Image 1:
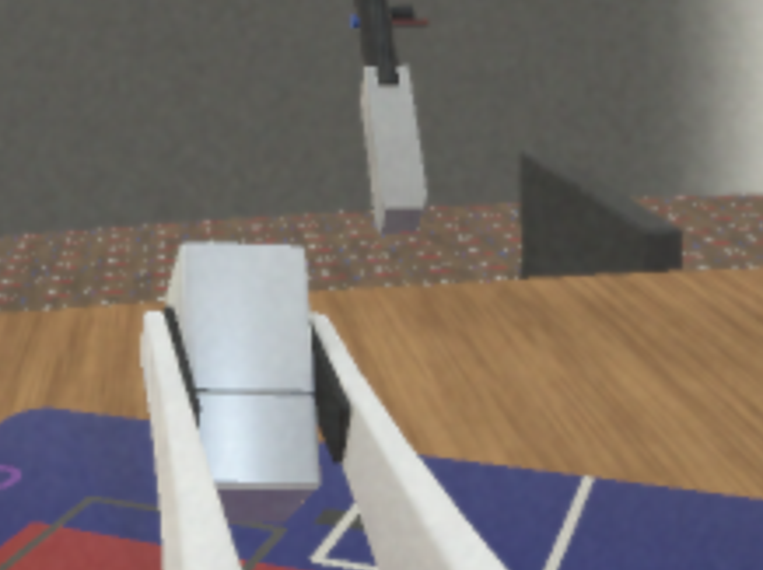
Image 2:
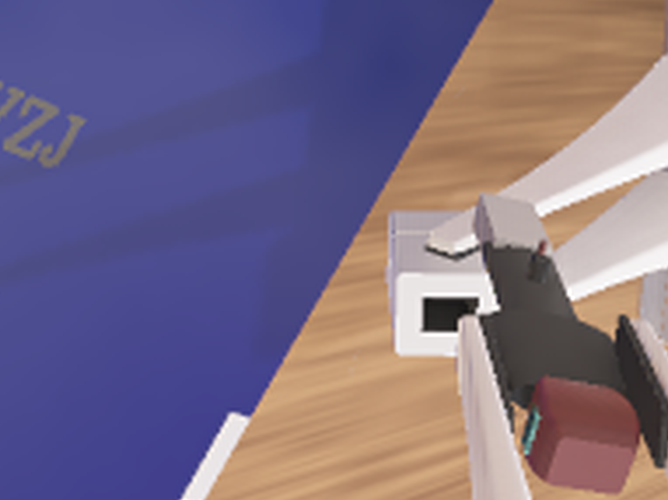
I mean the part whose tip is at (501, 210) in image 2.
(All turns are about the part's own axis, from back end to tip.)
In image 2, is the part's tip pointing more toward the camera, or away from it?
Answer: Away
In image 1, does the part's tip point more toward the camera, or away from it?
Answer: Toward
